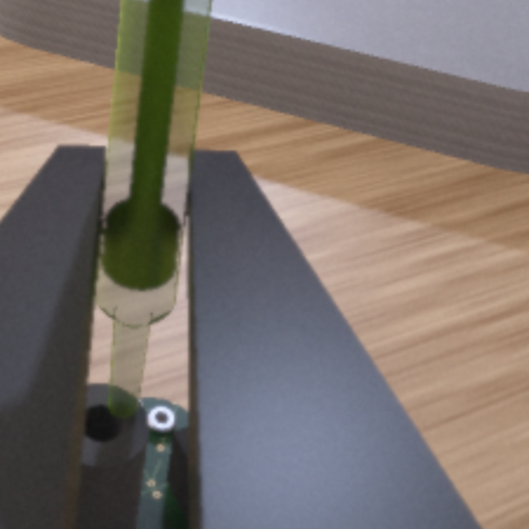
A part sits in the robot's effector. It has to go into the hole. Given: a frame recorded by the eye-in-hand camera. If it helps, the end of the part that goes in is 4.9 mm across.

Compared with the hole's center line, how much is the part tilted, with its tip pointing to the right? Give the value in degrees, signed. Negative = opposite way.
1
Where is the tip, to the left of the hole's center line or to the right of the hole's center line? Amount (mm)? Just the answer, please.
right, 2.6 mm
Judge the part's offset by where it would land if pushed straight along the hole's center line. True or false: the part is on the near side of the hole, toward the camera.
False
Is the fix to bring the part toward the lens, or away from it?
Toward the lens, 2.6 mm.
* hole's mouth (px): (101, 423)
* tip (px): (123, 405)
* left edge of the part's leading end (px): (108, 403)
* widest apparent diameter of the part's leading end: 30 px
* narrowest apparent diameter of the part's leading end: 25 px
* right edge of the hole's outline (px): (122, 426)
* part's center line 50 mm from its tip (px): (159, 70)
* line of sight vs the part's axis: 43°
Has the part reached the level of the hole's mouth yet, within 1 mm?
yes
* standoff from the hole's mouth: 0.5 mm
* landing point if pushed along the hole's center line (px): (122, 408)
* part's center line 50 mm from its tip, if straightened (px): (165, 66)
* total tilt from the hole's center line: 1°
